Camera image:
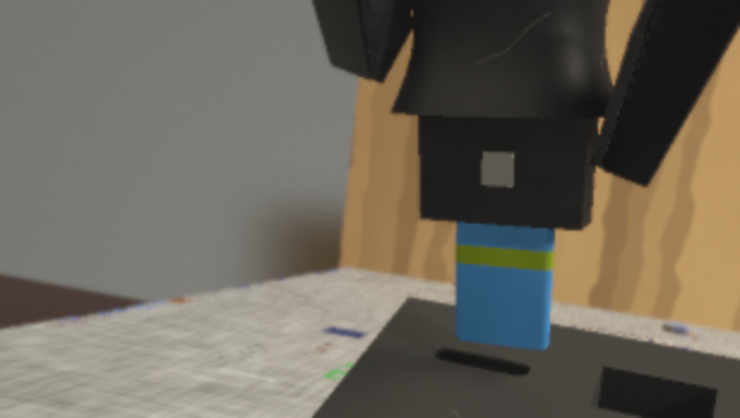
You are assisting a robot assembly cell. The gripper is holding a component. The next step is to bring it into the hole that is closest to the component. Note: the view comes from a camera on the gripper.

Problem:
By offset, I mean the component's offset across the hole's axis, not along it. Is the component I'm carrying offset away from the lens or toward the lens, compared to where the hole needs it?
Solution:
It's offset toward the lens.

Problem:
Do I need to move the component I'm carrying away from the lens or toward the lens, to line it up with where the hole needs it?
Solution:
I need to move it away from the lens.

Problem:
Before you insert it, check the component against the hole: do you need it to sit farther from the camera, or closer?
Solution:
Farther

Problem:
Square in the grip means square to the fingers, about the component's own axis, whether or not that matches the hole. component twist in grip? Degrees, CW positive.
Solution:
+5°

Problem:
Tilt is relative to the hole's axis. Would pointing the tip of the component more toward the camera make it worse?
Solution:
Yes

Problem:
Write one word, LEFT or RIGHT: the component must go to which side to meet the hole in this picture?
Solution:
LEFT
